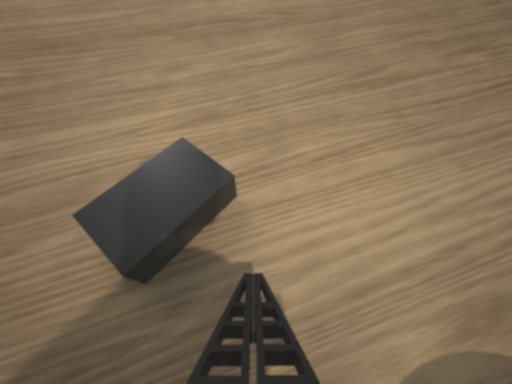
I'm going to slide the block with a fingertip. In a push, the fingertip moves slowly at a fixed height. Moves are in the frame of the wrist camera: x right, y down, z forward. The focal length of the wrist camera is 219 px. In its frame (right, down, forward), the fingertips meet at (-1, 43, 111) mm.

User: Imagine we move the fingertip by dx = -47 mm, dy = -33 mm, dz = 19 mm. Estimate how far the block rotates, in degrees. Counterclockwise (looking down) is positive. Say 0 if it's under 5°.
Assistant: 0

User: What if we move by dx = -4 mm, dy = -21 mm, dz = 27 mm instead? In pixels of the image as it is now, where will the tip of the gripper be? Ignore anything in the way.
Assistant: (246, 227)

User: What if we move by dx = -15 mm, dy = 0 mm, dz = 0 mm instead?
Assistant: (223, 277)

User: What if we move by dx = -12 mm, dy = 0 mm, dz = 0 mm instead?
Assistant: (229, 277)

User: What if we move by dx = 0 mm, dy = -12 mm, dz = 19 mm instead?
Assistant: (253, 244)

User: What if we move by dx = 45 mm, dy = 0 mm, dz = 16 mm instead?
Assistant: (330, 267)
